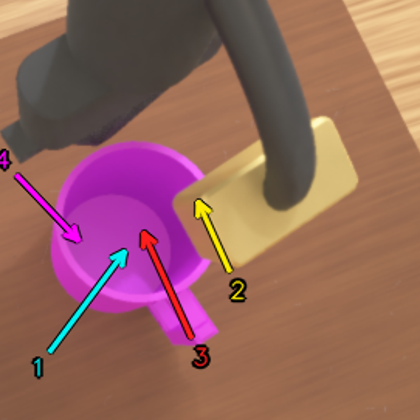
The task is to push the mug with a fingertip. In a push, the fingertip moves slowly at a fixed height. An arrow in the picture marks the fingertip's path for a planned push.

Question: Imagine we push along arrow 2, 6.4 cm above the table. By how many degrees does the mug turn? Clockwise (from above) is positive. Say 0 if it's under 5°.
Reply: -29
